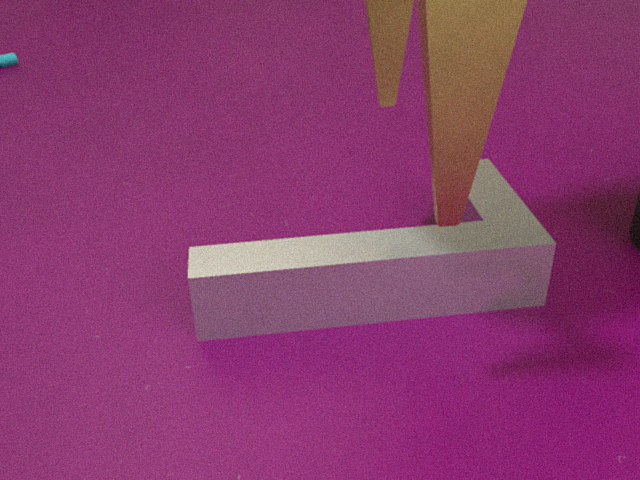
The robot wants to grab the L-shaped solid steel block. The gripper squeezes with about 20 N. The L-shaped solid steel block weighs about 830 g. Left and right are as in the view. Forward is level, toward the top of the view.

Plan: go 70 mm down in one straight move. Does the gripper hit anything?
Yes.
